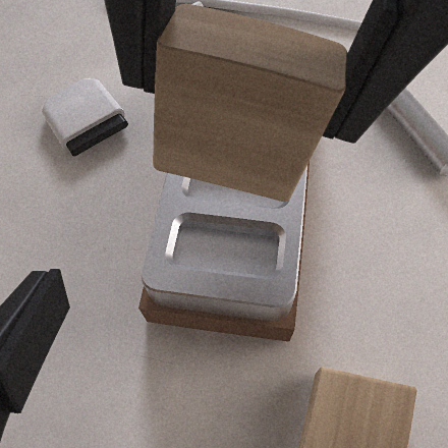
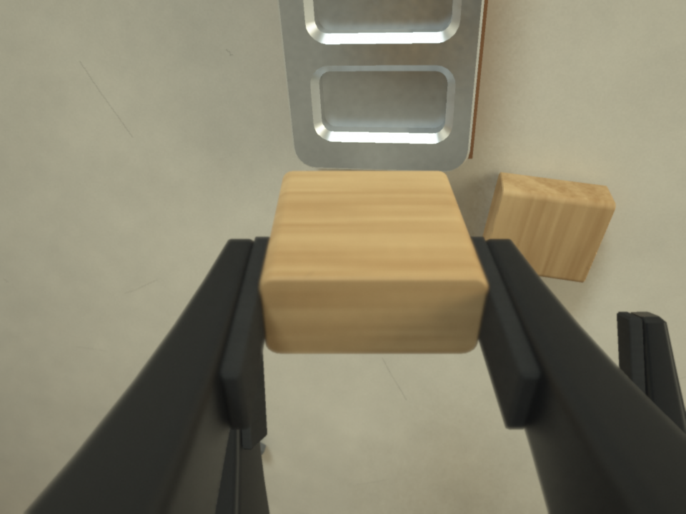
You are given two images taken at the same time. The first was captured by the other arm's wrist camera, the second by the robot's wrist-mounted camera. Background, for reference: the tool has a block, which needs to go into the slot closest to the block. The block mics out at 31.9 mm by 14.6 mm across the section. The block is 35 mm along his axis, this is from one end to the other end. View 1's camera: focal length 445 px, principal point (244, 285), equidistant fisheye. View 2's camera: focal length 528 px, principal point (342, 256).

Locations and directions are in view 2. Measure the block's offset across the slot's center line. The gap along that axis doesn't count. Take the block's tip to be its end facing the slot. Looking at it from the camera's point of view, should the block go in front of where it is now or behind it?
front
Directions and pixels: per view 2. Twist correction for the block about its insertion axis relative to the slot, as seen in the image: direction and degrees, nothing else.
counterclockwise 2.7°
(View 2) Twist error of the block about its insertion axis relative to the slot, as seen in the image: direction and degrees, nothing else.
clockwise 2.7°
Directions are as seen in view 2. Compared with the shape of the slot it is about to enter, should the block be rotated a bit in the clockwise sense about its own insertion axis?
No
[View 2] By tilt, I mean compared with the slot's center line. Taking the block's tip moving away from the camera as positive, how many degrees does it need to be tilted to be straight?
-3.5°
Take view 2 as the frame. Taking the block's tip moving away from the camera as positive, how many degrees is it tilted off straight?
3.5°
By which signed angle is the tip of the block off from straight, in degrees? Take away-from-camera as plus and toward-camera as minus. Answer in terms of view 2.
+3.5°
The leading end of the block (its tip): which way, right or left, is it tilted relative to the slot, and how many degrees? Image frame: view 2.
Left, 9.0°
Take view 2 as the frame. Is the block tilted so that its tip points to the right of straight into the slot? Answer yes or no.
no
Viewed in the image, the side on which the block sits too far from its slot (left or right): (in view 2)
Right
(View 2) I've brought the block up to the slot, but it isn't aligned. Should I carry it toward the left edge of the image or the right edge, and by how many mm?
The left edge, 3 mm
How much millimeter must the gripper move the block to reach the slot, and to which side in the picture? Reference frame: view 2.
3 mm to the left
